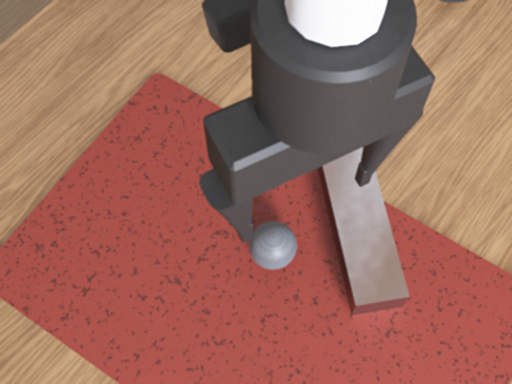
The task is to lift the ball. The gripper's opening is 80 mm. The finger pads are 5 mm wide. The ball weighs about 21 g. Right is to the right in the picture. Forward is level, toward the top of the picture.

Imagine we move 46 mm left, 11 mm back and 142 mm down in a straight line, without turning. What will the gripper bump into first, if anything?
The ball
